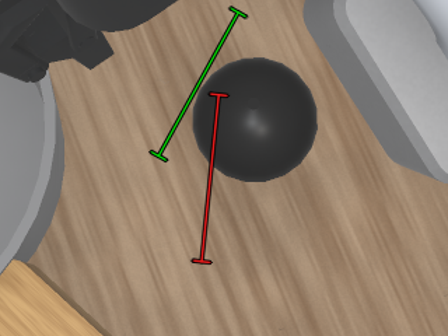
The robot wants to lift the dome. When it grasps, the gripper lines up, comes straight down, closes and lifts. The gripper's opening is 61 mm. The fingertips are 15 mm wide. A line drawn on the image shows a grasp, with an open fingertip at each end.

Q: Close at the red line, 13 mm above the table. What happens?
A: A finger hits the dome on the way in.
